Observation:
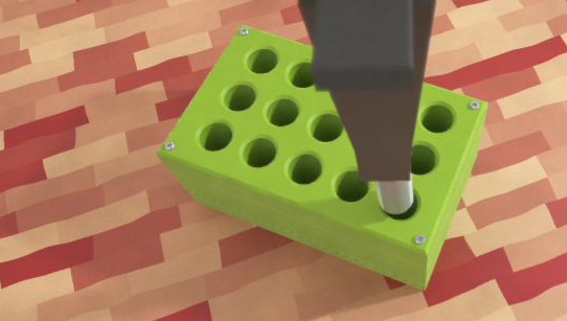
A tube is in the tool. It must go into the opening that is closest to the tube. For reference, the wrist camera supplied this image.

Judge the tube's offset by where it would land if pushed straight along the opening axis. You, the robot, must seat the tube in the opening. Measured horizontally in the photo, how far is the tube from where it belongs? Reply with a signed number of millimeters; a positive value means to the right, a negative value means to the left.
-1.7 mm

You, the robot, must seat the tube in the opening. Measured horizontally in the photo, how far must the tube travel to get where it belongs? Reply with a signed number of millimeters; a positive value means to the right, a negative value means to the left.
+1.7 mm

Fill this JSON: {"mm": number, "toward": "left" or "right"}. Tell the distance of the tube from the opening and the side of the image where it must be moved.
{"mm": 1.7, "toward": "right"}
